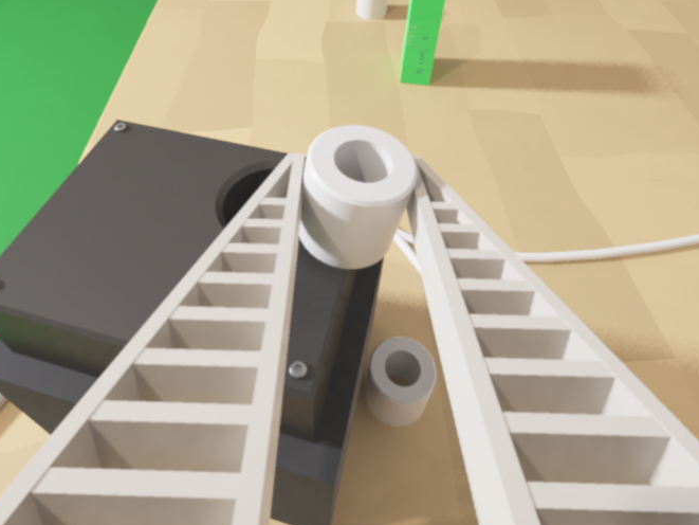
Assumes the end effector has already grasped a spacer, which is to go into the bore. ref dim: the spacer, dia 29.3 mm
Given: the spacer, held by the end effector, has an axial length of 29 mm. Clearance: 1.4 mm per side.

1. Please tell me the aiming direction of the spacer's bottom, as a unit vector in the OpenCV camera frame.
[-0.13, 0.71, 0.70]
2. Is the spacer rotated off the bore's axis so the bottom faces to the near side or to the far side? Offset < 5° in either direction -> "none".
none
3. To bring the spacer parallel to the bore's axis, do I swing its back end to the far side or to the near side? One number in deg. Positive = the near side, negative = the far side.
0
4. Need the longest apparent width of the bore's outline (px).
99 px
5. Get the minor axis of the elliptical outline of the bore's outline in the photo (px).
76 px
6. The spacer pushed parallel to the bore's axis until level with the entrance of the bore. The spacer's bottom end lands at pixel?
[345, 233]
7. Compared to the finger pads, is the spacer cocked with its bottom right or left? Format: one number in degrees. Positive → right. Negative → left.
-7
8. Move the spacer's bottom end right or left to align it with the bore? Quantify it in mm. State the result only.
Left, 23.0 mm
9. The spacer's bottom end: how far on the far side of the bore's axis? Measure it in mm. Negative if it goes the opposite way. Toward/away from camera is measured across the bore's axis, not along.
-13.6
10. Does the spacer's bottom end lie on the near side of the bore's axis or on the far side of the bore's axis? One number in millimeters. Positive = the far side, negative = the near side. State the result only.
-13.6
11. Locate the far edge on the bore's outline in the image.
[273, 164]
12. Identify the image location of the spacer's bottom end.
[345, 226]
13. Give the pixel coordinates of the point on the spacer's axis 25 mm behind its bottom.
[360, 170]
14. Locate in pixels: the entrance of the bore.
[271, 200]
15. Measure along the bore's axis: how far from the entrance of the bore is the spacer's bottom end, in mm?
3.3 mm
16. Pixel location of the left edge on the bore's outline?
[221, 201]
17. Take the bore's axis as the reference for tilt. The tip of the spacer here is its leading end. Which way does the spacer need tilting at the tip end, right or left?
Right
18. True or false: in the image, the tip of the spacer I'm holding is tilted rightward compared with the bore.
False
